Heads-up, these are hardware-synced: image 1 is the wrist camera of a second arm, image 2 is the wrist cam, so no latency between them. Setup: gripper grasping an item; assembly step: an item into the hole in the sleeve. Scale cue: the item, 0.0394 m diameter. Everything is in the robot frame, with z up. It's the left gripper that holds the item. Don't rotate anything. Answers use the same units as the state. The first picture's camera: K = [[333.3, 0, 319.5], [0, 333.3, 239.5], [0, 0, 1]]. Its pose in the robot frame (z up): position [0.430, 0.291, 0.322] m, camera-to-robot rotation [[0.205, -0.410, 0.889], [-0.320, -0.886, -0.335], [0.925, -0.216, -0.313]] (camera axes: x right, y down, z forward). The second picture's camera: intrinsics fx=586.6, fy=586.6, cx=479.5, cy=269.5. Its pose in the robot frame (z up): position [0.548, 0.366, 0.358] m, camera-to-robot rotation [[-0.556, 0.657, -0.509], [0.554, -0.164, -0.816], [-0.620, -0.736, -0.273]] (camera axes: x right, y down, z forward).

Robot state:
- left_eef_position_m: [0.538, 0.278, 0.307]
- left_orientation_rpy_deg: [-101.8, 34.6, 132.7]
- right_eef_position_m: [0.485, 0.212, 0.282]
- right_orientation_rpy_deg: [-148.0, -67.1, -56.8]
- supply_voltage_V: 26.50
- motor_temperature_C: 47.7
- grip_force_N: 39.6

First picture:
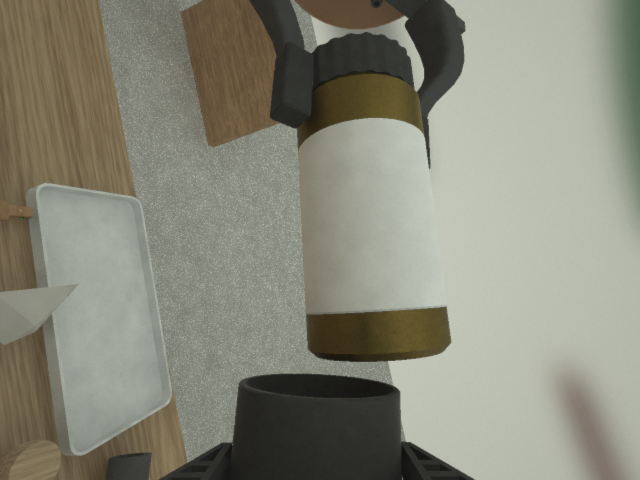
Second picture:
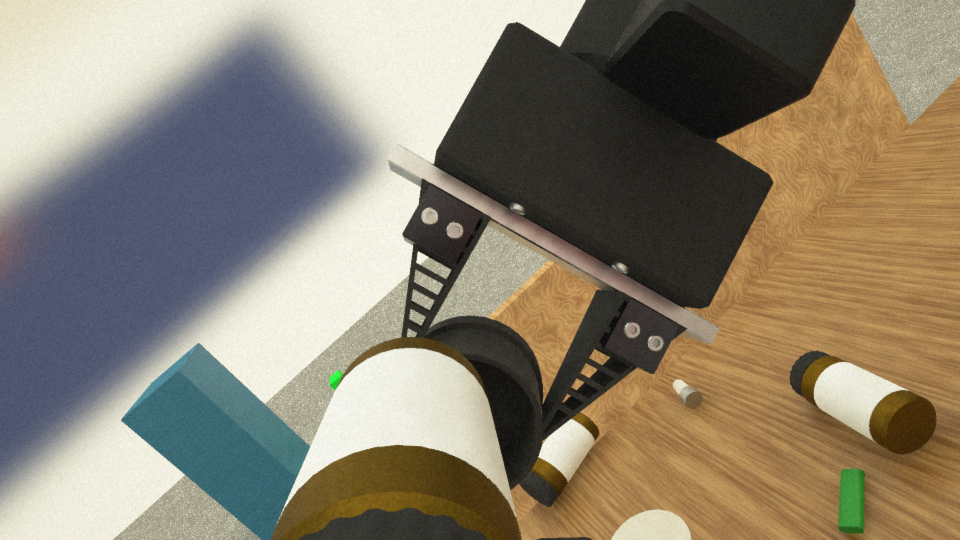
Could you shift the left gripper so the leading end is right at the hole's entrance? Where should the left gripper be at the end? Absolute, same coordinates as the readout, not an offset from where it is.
[0.531, 0.275, 0.290]
